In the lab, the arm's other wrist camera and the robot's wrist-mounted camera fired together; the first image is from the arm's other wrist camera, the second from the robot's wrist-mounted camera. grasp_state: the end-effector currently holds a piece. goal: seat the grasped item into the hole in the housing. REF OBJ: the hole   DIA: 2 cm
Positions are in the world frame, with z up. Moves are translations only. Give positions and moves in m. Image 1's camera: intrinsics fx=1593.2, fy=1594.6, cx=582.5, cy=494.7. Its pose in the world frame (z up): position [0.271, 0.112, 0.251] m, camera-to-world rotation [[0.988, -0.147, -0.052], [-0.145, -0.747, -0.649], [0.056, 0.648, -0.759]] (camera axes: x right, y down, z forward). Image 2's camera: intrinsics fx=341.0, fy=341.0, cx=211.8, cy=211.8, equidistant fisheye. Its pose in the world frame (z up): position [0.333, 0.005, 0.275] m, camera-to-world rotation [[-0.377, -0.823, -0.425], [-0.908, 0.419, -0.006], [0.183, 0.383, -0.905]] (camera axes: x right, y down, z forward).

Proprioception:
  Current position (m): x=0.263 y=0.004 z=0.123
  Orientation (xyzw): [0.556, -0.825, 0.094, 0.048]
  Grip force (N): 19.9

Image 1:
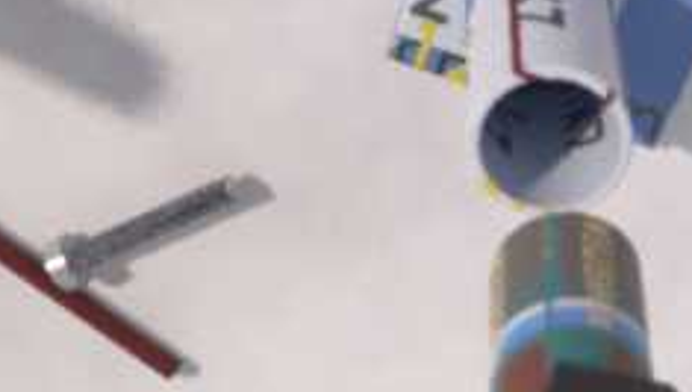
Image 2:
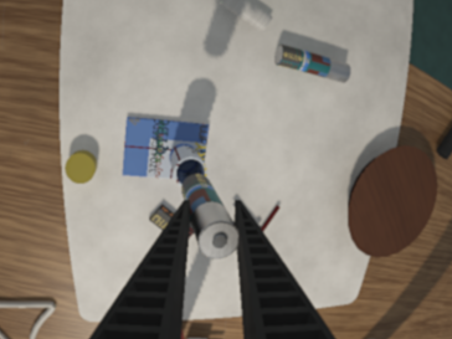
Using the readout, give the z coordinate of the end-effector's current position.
0.123 m

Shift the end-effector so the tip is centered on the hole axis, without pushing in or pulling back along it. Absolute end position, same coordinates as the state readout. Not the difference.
x=0.262 y=0.003 z=0.123
